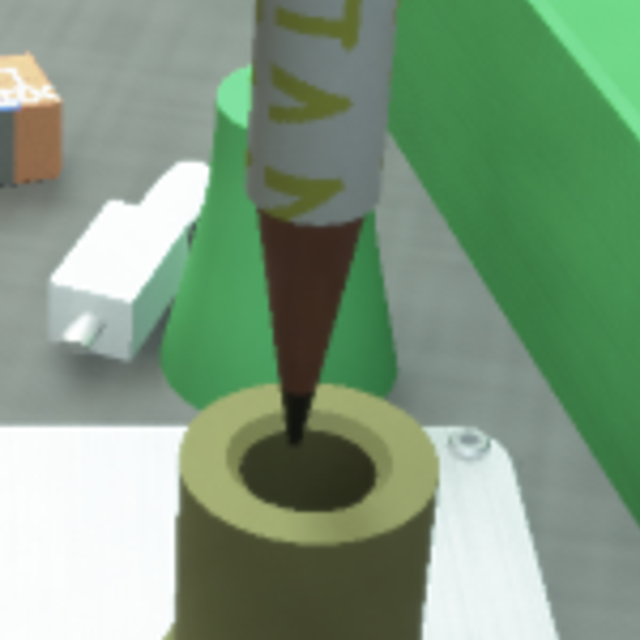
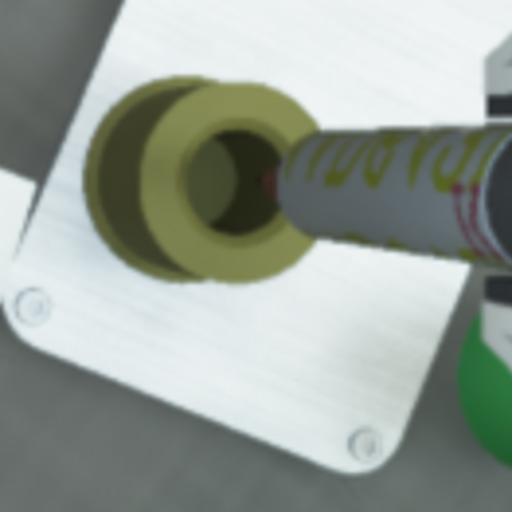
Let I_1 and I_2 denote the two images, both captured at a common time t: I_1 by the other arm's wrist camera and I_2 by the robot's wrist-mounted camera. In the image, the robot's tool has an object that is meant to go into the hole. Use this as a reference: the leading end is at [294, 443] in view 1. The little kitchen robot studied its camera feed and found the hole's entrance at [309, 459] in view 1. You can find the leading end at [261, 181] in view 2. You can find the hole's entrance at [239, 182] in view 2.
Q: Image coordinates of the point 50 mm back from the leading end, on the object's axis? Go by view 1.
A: [323, 44]
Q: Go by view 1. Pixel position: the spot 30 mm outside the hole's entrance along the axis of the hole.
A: [325, 229]
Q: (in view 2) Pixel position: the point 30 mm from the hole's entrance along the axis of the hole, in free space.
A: [300, 186]
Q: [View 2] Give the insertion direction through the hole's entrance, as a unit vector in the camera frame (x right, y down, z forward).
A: [-0.29, 0.00, 0.96]
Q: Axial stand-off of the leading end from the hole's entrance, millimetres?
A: 0.2 mm
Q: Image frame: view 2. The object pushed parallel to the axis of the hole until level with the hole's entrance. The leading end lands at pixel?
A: [261, 181]
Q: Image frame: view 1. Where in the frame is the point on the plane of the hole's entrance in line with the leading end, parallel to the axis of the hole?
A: [294, 444]
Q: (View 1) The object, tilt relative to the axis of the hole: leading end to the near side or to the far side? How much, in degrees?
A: 0°
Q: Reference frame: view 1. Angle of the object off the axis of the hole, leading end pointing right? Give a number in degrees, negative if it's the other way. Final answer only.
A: 0
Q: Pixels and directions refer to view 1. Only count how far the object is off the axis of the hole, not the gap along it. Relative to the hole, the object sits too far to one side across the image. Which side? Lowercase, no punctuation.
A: left
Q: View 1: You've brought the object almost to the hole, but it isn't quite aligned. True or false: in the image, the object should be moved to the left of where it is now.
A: False
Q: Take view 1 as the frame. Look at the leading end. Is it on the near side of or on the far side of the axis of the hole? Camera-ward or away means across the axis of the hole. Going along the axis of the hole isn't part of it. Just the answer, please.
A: far side
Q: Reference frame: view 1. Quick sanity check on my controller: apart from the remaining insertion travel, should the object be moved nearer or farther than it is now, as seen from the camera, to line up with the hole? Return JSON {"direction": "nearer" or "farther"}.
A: {"direction": "nearer"}
